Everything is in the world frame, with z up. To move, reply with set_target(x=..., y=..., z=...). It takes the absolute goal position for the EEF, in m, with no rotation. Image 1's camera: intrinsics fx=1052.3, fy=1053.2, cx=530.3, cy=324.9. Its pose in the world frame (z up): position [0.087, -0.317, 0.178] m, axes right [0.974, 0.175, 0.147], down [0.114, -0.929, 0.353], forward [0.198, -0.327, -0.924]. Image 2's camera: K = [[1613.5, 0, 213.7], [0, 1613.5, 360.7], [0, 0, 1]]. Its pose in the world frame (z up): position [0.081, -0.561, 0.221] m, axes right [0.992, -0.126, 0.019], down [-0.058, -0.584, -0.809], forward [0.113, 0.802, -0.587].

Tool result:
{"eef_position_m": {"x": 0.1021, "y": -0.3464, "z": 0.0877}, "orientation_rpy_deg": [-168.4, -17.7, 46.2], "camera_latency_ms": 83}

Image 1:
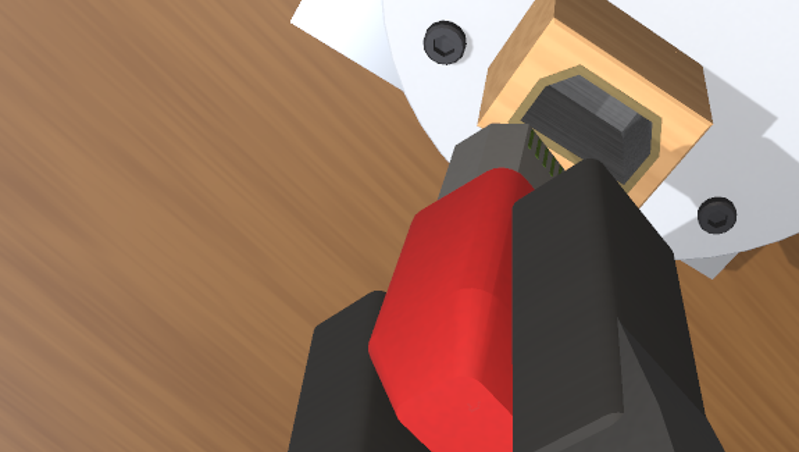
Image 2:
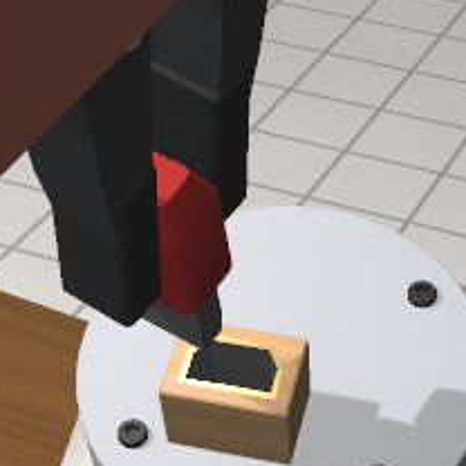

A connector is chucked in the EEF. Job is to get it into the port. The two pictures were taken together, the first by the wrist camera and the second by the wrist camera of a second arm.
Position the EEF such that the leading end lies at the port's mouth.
set_target(x=0.1116, y=-0.3420, z=0.0736)
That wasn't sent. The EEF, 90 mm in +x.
set_target(x=0.1921, y=-0.3464, z=0.0877)
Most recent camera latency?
83 ms
